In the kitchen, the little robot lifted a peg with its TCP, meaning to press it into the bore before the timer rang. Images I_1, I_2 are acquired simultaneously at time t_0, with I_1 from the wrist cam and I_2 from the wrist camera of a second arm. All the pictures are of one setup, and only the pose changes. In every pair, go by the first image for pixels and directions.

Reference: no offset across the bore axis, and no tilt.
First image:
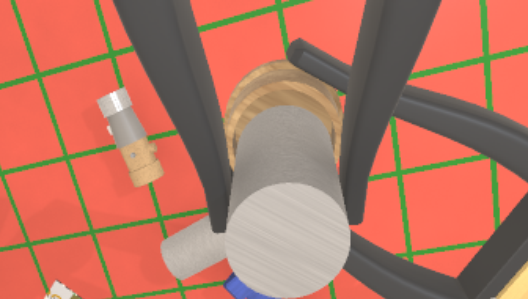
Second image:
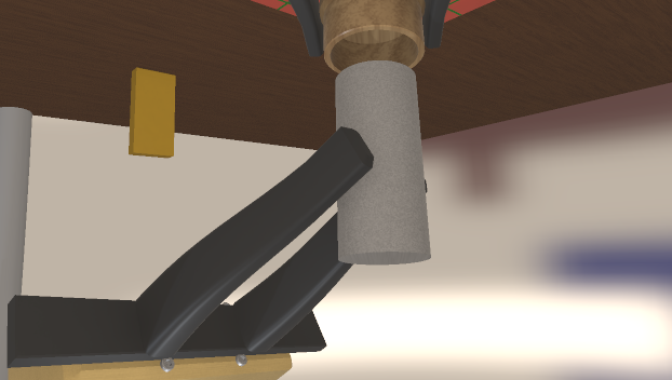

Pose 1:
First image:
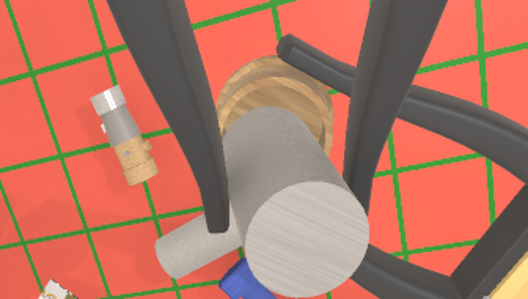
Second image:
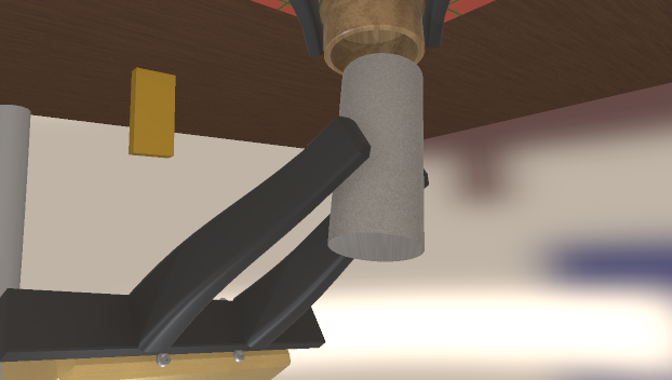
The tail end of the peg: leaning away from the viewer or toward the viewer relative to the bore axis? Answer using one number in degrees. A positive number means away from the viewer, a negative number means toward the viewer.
0
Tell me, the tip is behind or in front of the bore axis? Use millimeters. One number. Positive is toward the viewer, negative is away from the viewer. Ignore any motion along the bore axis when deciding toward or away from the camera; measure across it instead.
-2
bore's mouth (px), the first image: (273, 139)
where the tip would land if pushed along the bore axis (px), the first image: (266, 145)

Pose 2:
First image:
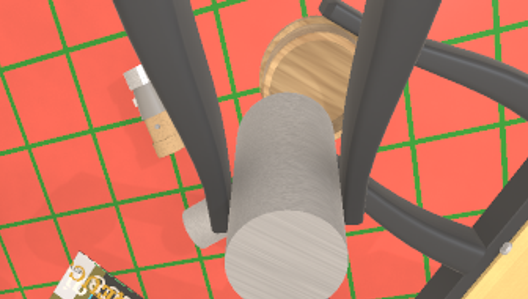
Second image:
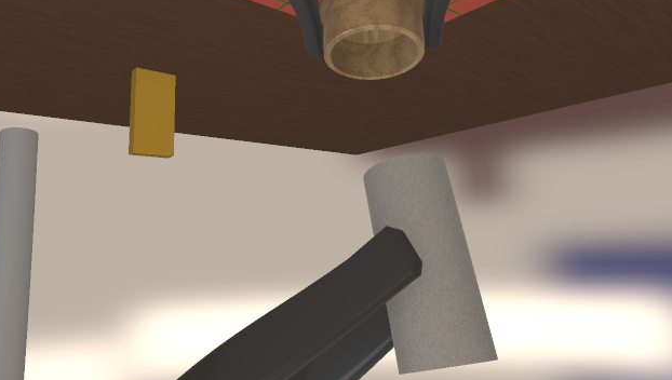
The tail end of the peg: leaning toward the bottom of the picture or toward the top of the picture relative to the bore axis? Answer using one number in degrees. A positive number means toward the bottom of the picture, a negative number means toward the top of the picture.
9
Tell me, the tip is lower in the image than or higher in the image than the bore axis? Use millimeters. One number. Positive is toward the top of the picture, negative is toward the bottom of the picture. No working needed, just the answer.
-4
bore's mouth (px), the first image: (316, 91)
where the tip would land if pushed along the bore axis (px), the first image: (283, 102)

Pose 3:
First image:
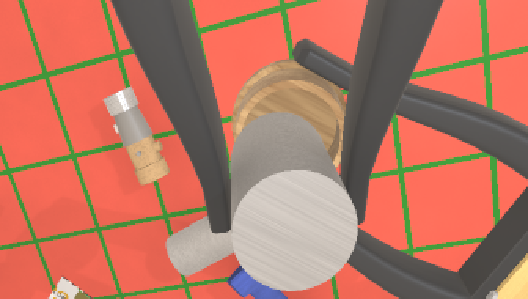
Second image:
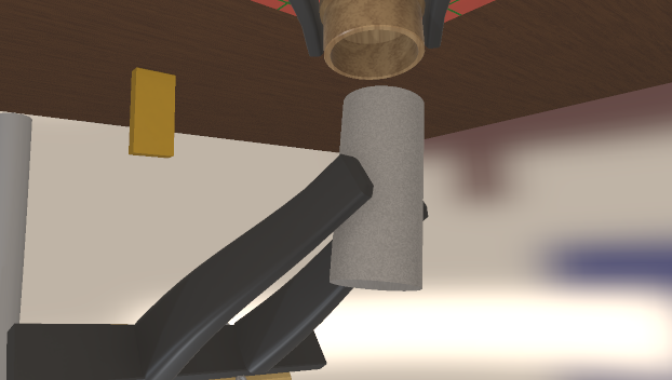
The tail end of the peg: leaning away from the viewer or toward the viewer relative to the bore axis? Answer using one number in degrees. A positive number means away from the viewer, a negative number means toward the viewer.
-4
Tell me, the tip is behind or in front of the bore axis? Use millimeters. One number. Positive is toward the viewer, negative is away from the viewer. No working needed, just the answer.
0
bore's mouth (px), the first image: (290, 140)
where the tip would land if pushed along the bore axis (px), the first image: (277, 142)
